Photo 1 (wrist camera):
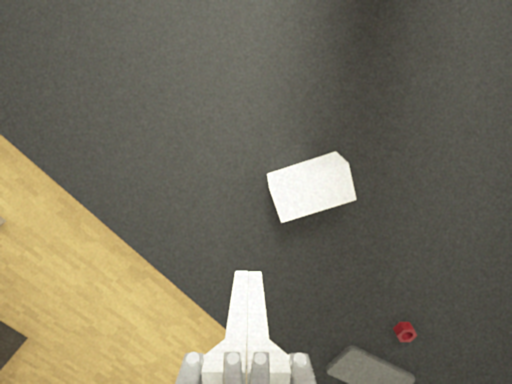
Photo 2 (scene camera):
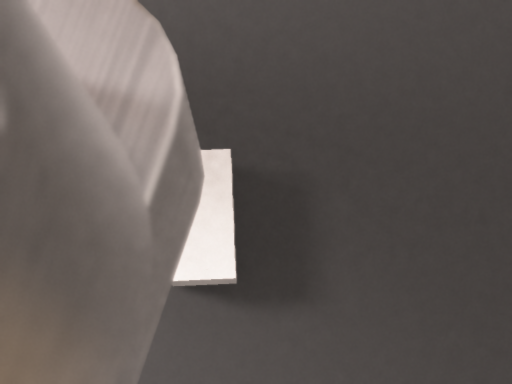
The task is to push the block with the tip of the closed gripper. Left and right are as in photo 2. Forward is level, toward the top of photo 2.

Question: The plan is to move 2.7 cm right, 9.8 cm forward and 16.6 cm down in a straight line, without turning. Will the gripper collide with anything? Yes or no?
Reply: Yes
